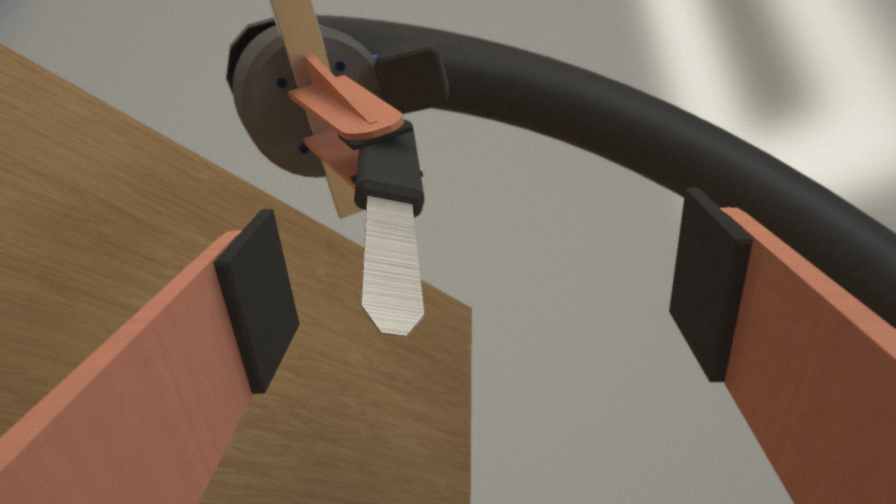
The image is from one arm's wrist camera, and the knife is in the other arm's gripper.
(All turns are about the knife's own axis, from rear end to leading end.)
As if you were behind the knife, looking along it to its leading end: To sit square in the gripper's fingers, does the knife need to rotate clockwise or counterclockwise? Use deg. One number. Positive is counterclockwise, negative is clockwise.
-25
